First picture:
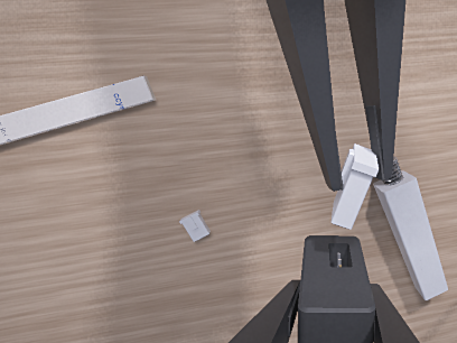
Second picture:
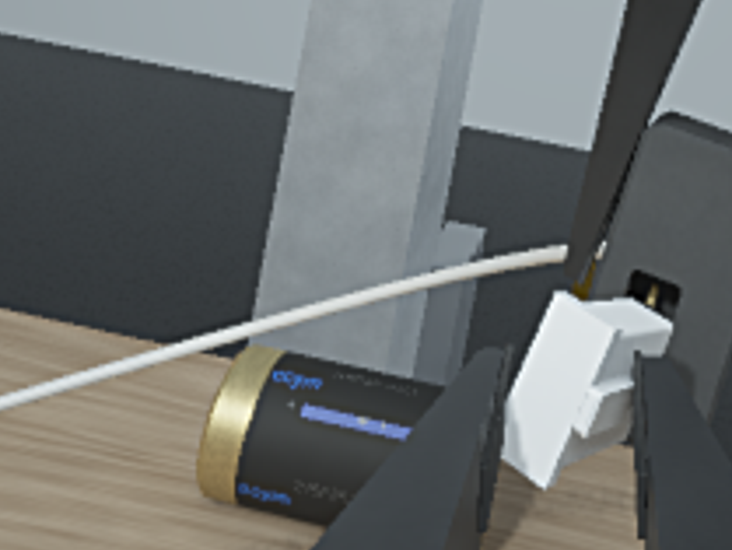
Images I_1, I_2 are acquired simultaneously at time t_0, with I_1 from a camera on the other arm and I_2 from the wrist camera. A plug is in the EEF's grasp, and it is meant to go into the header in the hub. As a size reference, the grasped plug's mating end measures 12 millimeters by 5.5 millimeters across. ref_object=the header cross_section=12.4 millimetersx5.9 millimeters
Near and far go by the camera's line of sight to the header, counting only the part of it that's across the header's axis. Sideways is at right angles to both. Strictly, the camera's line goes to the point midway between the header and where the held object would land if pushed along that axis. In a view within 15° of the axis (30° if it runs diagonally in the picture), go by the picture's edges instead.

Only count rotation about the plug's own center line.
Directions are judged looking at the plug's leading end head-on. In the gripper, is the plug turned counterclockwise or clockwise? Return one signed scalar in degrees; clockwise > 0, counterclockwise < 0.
-25
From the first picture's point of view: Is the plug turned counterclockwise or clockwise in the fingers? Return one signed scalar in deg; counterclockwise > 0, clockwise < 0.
-25
